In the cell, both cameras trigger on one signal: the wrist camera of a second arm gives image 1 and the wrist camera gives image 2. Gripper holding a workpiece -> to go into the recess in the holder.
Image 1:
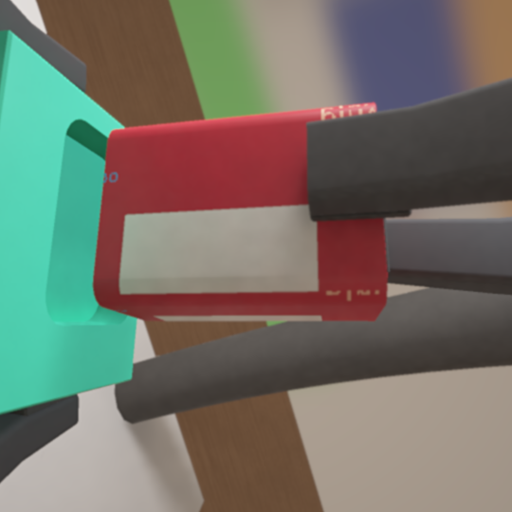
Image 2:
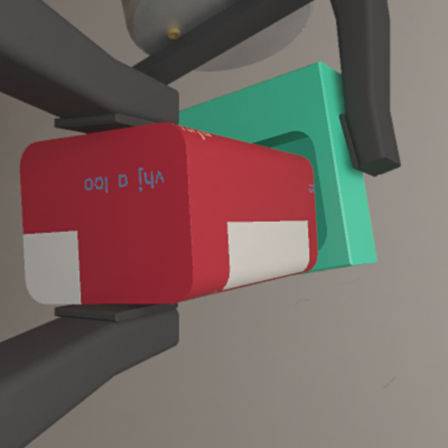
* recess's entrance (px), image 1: (103, 230)
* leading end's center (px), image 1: (132, 231)
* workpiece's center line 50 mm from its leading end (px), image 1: (317, 222)
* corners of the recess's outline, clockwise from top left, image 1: (68, 107), (145, 165), (129, 324), (41, 325)
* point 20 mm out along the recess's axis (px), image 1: (172, 232)
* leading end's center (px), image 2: (250, 217)
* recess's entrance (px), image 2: (255, 203)
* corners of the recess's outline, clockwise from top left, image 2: (190, 161), (311, 125), (330, 251), (205, 273)
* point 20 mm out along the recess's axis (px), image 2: (218, 199)
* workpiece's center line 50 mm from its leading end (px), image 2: (143, 217)
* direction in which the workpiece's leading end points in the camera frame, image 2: [0.36, -0.01, 0.93]
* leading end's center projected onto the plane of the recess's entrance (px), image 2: (260, 217)
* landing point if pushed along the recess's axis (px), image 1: (113, 230)
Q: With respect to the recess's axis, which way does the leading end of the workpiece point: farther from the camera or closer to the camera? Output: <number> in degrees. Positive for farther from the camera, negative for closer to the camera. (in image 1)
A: -3
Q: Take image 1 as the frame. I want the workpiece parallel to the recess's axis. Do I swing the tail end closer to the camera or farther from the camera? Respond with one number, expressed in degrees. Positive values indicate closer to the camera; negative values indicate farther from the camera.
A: 3
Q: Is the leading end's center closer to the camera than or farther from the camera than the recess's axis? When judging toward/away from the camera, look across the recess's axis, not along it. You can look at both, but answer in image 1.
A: farther
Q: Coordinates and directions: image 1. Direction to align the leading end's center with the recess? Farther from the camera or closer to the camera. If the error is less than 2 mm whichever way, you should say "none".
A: closer
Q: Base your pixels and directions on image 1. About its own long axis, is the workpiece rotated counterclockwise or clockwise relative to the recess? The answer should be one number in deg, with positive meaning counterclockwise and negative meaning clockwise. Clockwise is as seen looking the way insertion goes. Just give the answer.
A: -7
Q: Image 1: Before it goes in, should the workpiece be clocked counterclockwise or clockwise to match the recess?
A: counterclockwise
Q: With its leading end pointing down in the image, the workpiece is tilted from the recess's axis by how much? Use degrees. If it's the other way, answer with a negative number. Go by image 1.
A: 4
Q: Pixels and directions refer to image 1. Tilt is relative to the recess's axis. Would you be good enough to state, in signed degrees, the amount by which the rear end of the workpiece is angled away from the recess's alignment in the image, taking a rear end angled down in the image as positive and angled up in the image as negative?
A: -4°
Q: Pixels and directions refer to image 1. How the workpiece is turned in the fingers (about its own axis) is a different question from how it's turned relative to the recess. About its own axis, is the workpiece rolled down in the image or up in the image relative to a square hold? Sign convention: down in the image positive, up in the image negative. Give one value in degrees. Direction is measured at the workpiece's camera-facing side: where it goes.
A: 4
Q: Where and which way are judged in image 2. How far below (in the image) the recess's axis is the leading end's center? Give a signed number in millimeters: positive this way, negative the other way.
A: 4.8
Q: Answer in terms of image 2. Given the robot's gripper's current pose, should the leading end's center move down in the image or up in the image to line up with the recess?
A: up
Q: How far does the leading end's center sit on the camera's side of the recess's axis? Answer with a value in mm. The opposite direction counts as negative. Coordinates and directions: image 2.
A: 2.4
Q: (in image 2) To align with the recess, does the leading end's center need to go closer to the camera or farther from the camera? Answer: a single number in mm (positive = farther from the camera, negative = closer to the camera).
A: 2.4
